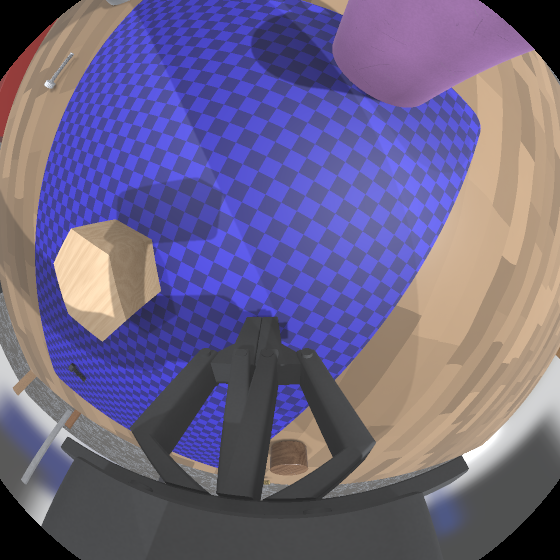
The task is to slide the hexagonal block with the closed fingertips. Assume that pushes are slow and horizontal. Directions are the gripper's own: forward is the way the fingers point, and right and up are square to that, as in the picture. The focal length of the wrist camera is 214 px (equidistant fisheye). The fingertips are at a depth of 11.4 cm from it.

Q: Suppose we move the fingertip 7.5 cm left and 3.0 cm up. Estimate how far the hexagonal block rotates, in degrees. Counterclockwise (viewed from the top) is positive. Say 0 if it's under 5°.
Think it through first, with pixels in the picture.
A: The push goes from (262, 326) to (134, 278).
In the picture, it goes mostly left.
The center of mass is at (105, 277). Projected to the push's height, it's at (115, 272).
The push's line passes through the center of mass.
Pushing left, through the center of mass, slides it with almost no turn.
Answer: 0
